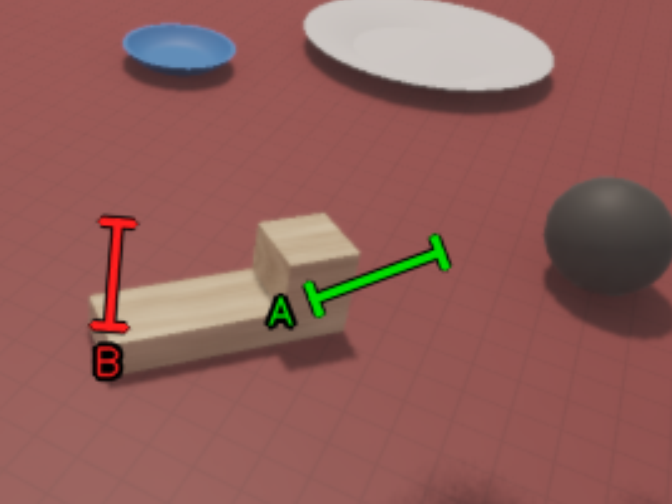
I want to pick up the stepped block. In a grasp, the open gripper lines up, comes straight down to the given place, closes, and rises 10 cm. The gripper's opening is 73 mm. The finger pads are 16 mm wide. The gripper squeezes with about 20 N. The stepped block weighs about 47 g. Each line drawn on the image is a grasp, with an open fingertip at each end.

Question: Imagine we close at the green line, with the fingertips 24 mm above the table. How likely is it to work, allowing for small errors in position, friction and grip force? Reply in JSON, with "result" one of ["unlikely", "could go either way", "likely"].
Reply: {"result": "unlikely"}
